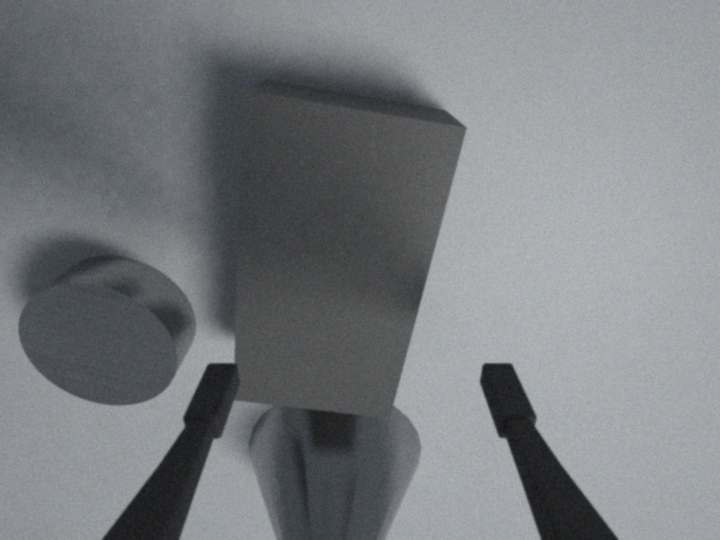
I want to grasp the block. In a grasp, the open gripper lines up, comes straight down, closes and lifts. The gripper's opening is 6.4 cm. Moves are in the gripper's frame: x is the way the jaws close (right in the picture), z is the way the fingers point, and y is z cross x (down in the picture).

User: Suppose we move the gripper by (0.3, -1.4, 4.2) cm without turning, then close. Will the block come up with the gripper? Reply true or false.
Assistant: false

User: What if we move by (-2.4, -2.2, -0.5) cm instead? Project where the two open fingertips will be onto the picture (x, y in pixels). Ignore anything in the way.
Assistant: (118, 315) and (394, 315)

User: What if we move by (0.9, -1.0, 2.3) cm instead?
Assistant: (284, 296) and (497, 295)

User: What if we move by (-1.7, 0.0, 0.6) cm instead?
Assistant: (181, 359) and (412, 358)
